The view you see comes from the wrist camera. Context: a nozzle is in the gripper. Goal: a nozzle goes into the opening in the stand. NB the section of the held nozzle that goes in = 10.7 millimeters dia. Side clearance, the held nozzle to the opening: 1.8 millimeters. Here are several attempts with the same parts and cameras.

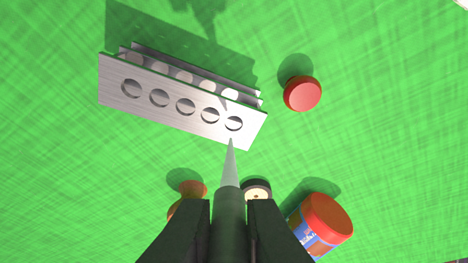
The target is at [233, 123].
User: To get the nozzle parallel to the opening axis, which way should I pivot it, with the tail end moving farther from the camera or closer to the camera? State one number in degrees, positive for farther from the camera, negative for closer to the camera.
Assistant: 0

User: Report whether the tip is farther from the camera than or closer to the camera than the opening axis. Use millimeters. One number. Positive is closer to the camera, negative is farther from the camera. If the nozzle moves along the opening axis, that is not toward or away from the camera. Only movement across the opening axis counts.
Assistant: 0.0

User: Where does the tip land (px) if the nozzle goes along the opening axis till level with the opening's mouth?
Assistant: [231, 123]

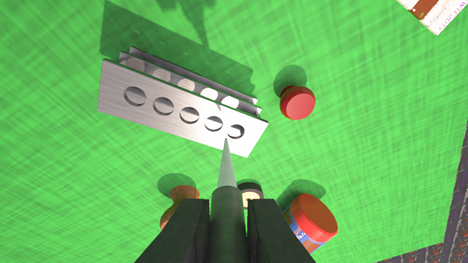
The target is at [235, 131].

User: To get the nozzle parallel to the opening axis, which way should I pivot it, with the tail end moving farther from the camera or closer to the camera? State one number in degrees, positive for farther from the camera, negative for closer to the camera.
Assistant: 0

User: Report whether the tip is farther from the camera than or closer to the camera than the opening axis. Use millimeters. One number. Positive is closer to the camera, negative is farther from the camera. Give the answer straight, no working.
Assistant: 8.4

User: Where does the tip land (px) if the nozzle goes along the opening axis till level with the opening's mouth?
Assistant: [224, 124]
